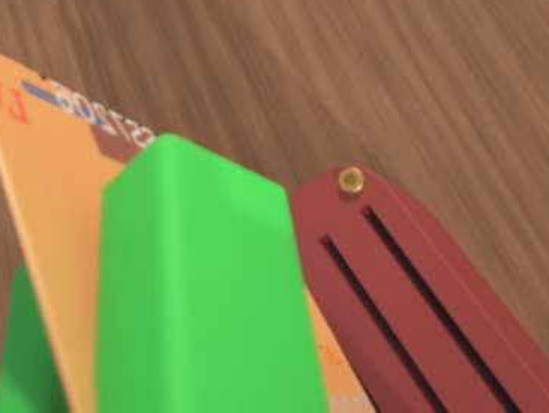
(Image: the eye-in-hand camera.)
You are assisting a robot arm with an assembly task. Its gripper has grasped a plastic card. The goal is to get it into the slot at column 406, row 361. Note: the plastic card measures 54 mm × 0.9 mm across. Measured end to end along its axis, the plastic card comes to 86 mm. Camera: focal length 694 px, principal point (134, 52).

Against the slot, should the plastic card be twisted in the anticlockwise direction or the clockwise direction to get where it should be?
anticlockwise
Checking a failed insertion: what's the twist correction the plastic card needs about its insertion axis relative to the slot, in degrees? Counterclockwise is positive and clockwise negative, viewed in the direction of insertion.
3°
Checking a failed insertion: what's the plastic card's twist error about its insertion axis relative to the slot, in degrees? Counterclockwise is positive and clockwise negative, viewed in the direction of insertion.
-3°
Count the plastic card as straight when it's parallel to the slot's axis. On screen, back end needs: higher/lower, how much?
Lower, 3°
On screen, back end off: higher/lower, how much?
Higher, 3°
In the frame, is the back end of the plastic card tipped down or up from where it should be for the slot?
up
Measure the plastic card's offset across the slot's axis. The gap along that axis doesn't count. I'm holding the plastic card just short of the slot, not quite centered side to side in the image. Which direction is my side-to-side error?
Leftward.
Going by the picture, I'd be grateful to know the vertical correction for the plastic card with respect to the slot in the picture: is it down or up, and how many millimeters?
Down, 11.3 mm
